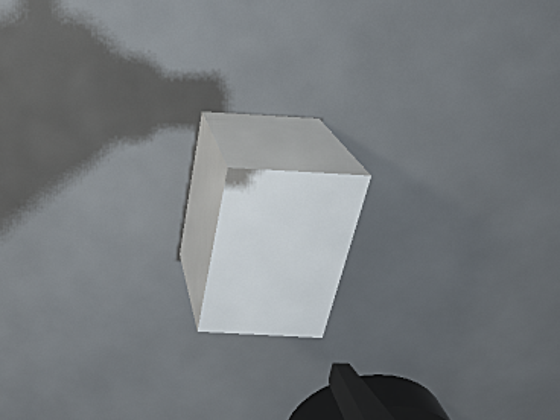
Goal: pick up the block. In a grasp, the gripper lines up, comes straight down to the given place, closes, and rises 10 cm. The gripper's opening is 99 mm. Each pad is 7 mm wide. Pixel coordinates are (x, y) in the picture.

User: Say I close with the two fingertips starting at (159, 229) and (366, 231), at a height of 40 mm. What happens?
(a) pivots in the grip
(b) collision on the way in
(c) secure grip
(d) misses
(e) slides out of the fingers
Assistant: c
